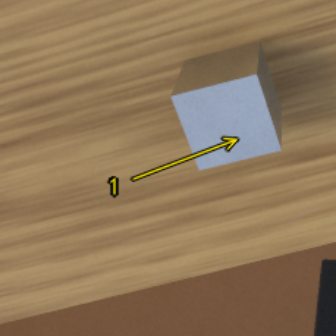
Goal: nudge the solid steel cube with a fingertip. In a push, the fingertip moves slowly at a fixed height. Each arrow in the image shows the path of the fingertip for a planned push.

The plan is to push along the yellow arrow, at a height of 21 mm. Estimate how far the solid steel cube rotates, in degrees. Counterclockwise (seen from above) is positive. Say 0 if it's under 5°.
49
